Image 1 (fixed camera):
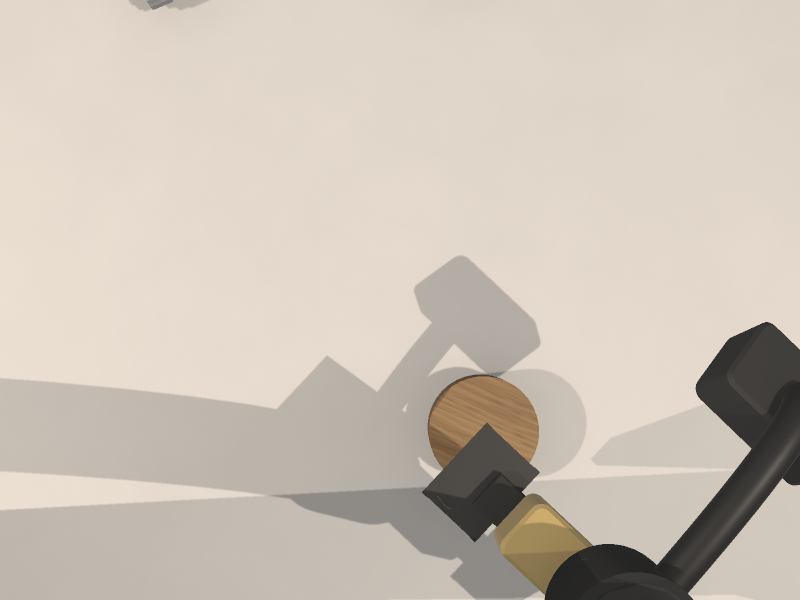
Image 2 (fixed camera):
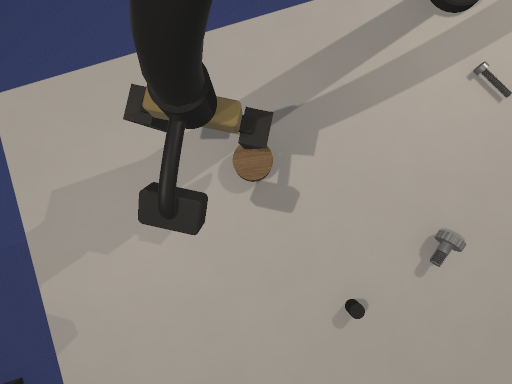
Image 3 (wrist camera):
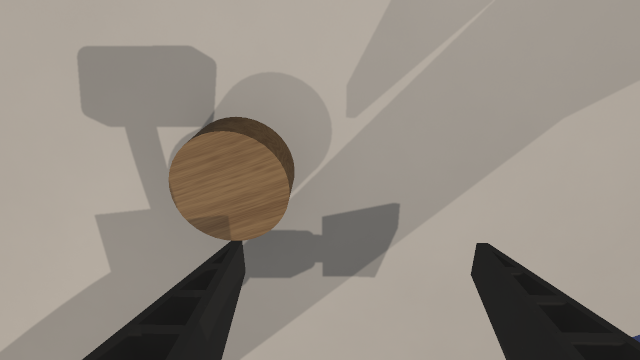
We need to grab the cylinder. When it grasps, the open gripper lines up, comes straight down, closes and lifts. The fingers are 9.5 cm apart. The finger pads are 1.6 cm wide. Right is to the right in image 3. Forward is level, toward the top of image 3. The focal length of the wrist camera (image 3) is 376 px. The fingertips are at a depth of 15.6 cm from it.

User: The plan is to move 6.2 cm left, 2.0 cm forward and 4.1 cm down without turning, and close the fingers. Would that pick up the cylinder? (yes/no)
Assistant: yes
